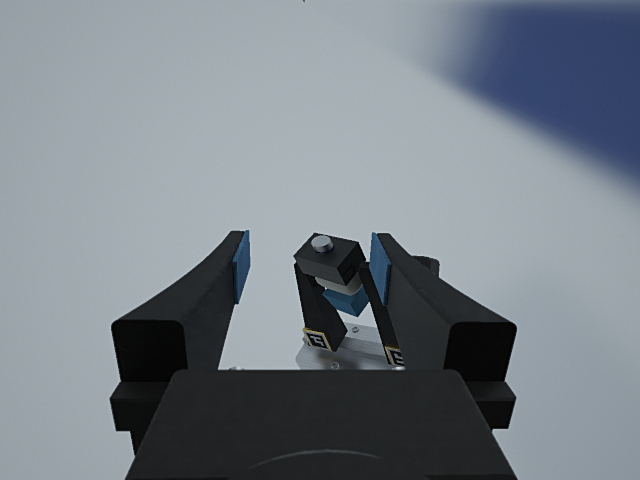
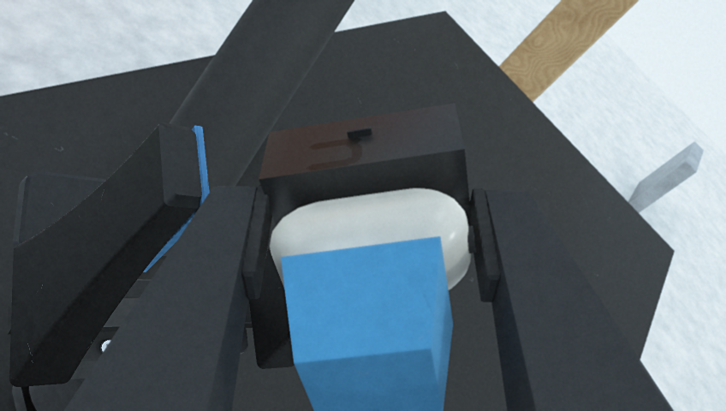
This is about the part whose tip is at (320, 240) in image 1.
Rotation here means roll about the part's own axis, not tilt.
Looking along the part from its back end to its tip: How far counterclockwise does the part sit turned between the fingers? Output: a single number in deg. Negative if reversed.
11.3
